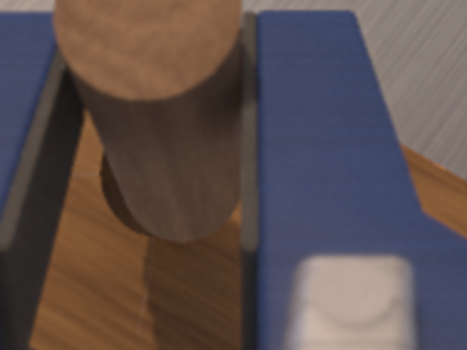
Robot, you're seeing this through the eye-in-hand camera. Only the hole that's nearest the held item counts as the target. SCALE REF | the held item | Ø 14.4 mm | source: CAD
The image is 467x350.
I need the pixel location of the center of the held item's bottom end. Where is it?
(183, 175)
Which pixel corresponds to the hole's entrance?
(161, 170)
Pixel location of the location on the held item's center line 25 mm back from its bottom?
(170, 113)
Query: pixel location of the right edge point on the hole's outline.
(222, 171)
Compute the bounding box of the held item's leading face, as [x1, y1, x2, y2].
[122, 113, 244, 241]
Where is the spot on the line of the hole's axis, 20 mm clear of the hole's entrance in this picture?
(178, 147)
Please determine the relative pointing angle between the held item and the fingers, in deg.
50 degrees
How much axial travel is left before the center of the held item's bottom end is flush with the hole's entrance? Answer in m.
Can't tell exactly when looking along the axis: probably 0.000 to 0.016 m. A side view would help.
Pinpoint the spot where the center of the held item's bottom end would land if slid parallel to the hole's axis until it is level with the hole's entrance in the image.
(175, 184)
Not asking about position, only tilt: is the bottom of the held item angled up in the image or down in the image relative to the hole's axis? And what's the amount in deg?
Down, 6 degrees
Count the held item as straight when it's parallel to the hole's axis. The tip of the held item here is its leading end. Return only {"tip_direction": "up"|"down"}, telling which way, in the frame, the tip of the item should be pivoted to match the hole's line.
{"tip_direction": "up"}
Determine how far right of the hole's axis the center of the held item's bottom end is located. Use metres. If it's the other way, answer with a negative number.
0.002
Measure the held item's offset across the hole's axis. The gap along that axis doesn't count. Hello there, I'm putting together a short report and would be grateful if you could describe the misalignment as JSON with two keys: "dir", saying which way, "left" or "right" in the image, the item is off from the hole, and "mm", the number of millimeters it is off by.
{"dir": "right", "mm": 2}
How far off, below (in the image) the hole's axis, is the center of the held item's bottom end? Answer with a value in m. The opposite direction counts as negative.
0.002
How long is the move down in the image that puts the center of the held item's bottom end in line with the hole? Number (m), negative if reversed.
-0.002
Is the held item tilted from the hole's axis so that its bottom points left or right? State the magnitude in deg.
Right, 9 degrees
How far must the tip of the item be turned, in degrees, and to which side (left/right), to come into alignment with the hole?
9 degrees, left
